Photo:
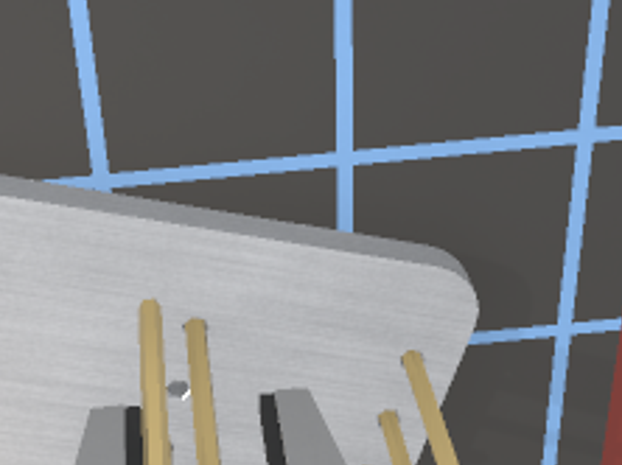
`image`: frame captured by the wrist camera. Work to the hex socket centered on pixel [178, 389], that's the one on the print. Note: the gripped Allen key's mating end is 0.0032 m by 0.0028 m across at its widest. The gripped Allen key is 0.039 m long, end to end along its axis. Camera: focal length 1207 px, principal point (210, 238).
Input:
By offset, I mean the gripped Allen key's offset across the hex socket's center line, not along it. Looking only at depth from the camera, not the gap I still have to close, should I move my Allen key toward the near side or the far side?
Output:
Toward the far side.
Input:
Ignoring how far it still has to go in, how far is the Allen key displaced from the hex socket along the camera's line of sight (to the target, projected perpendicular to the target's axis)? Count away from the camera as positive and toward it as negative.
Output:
-21.9 mm
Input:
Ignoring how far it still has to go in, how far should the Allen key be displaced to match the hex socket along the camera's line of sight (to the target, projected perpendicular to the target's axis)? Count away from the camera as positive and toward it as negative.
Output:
+21.9 mm
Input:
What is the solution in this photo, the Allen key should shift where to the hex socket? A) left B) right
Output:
B
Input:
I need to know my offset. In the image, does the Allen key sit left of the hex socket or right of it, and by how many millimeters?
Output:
Left of it, 3.4 mm
